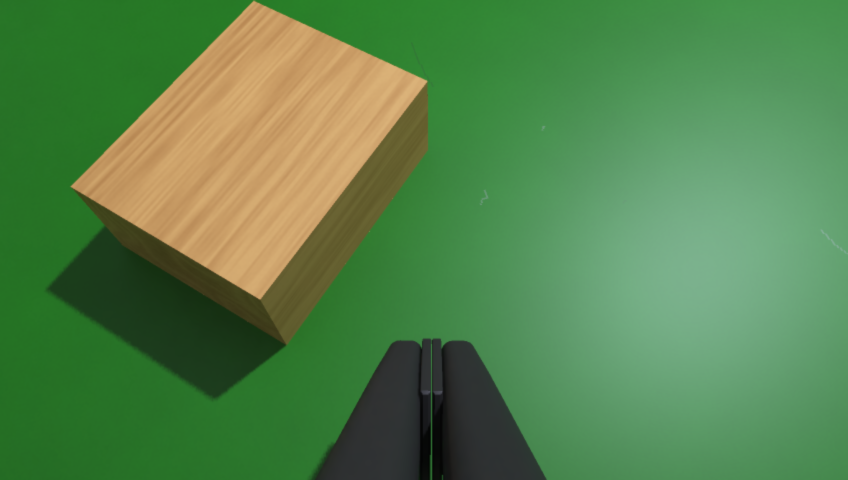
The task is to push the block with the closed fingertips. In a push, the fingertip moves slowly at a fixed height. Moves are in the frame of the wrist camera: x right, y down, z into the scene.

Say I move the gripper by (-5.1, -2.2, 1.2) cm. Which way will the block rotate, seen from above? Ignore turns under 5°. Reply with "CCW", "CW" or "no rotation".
CW

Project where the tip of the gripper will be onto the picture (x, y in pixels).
(206, 267)

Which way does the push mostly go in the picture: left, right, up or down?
left

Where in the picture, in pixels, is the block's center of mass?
(269, 166)

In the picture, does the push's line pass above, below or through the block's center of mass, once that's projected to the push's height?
Below it

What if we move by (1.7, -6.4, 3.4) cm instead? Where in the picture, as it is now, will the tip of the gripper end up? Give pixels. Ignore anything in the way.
(494, 104)
